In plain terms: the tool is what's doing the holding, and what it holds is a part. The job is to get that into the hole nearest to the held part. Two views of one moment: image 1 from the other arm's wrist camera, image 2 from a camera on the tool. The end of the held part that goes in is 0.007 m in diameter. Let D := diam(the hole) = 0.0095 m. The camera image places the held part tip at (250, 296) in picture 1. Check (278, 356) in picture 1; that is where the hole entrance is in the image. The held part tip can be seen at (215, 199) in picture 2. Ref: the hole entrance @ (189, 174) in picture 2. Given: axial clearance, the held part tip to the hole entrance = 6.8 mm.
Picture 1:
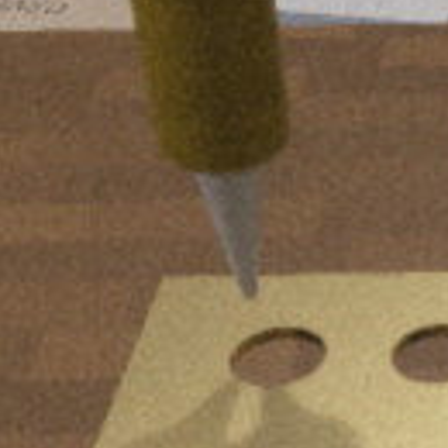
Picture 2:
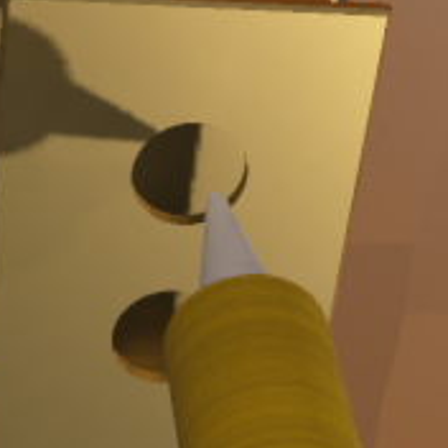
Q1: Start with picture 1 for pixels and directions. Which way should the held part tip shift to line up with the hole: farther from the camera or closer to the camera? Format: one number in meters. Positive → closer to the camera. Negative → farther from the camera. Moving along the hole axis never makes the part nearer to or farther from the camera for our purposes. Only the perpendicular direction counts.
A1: 0.0014
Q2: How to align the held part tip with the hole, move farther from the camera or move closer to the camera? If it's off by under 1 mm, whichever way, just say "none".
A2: Closer
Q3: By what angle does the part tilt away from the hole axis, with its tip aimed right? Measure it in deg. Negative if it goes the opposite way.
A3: -2.3
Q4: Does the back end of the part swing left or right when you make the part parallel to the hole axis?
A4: Left
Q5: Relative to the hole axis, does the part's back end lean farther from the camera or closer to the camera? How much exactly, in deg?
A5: 1.5° closer
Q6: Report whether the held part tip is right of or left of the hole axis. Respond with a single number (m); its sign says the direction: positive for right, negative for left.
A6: -0.0015
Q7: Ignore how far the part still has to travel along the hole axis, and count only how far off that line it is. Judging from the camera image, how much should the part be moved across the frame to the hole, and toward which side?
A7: 1.5 mm toward the right
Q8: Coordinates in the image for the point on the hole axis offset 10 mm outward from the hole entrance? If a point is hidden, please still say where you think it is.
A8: (262, 274)
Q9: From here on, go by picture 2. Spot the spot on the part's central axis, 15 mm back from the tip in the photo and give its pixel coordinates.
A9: (240, 315)
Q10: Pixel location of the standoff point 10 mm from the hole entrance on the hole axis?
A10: (206, 240)
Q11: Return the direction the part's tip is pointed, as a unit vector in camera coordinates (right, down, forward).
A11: [-0.07, -0.61, 0.79]
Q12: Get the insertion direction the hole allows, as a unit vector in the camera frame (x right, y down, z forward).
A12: [-0.09, -0.58, 0.81]
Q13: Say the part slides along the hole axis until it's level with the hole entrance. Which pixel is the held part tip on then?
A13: (204, 155)
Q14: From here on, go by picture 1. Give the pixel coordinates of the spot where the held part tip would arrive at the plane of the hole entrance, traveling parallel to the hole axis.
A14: (261, 350)
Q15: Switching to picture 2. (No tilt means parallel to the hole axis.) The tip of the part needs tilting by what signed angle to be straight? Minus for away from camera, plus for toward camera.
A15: -2.2°
